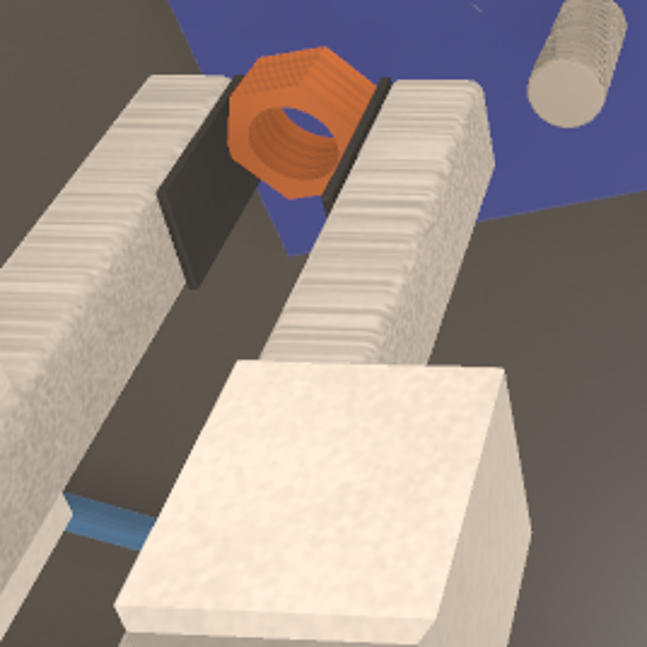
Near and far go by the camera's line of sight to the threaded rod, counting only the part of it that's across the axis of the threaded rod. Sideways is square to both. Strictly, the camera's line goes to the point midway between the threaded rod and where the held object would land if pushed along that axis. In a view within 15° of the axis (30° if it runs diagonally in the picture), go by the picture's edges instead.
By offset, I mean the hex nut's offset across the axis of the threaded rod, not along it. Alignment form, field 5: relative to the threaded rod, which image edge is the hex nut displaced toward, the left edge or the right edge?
Left edge

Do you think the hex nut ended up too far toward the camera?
No

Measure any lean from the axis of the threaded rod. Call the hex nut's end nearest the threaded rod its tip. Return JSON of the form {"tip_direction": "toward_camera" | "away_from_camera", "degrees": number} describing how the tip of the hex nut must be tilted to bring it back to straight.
{"tip_direction": "away_from_camera", "degrees": 9}

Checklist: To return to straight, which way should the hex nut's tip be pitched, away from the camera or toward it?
The tip should be pitched 9° away from the camera.

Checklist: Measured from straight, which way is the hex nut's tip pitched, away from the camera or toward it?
The tip is pitched 9° toward the camera.
